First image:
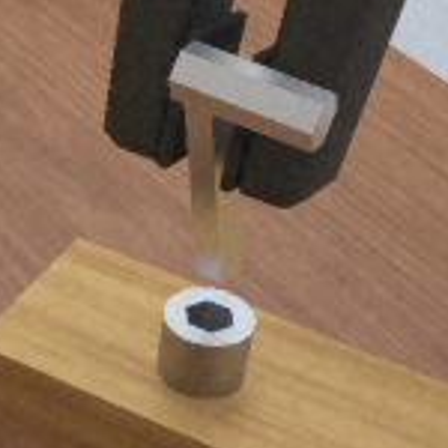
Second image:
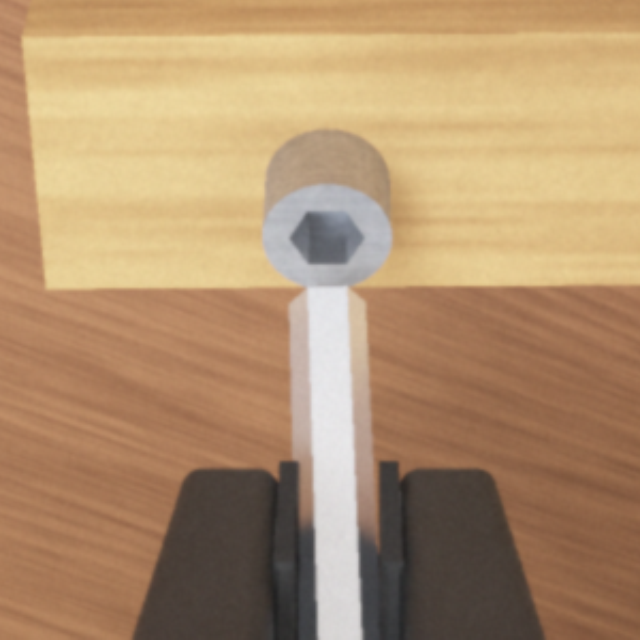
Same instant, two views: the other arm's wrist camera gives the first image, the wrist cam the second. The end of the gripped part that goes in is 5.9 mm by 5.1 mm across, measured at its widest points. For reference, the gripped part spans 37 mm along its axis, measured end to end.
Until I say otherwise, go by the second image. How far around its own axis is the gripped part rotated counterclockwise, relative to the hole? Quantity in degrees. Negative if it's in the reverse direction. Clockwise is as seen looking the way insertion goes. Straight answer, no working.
0
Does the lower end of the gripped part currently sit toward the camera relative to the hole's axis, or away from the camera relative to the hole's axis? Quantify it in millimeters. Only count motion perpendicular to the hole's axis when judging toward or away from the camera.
0.0 mm
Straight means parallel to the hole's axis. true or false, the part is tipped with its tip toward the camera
true
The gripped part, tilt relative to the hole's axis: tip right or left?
Left
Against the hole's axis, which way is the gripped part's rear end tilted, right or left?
Right
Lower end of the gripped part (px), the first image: (219,261)
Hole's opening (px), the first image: (209,316)
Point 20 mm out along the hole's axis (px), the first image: (233,173)
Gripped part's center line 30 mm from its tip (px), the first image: (211,104)
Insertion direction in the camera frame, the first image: [-0.05, 0.78, 0.62]
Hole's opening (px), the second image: (326,238)
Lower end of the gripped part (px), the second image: (327,298)
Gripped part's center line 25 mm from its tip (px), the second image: (338,612)
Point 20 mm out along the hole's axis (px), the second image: (325,401)
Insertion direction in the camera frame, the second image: [0.00, -0.50, 0.87]
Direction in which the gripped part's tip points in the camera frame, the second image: [-0.04, -0.80, 0.60]
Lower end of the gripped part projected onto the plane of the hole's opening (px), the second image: (327,237)
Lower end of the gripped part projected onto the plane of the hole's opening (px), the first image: (210,316)
